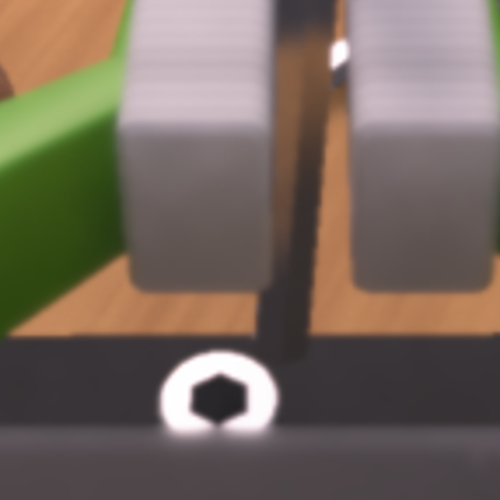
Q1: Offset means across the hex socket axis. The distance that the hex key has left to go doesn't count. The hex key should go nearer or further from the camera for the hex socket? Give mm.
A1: Further, 1.3 mm.
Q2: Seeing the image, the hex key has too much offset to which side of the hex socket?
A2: The right
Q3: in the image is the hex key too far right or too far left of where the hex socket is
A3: too far right
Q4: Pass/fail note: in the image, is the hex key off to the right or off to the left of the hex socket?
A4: Off to the right
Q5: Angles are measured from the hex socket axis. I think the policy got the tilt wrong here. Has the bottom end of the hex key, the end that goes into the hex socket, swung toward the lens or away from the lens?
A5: toward
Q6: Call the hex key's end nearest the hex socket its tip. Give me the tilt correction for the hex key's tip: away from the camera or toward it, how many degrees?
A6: Away from the camera, 8.1°
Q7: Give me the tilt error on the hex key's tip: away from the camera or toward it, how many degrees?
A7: Toward the camera, 8.1°
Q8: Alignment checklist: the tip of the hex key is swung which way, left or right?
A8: left
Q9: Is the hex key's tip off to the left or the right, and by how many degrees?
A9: The left, 4.3°
